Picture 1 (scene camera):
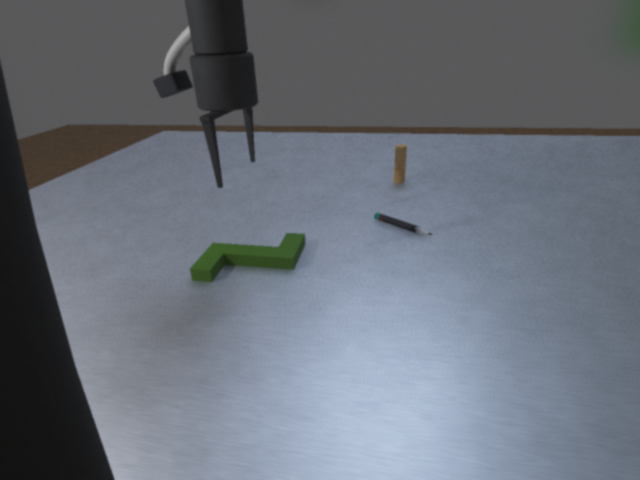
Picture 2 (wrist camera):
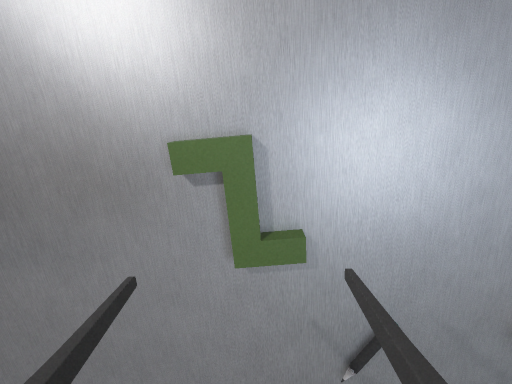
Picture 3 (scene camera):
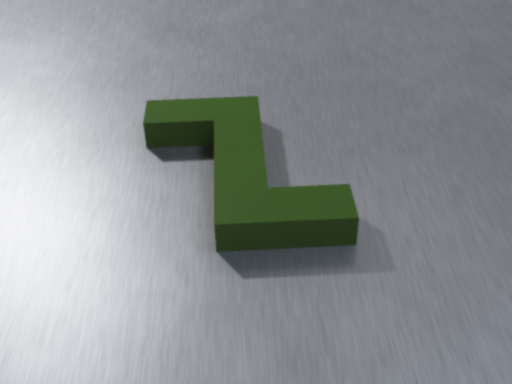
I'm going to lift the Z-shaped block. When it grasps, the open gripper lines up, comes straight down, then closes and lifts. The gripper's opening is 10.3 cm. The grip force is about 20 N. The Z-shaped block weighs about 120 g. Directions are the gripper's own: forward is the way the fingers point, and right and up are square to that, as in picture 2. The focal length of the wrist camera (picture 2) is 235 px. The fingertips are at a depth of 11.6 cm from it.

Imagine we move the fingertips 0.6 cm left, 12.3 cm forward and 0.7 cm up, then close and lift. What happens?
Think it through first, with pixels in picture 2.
Open fingertips: [188, 194] and [292, 190]
Their height above the table: 1.1 cm
Way in: clear.
The fingers overlap it by 0.8 cm from their tips.
Width at the pads: 2.9 cm
Once gripped, the pads press on it head-on.
Weight: about 120 g
Center of mass: [242, 204], 1.3 cm horizontally from the middle of where it's gripped
The pads can hold that.
Answer: It's held firmly, and lifts cleanly.

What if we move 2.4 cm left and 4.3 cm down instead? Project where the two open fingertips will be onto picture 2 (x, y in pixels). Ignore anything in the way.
[106, 348] and [294, 342]

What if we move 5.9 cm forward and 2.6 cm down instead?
[179, 259] and [313, 254]
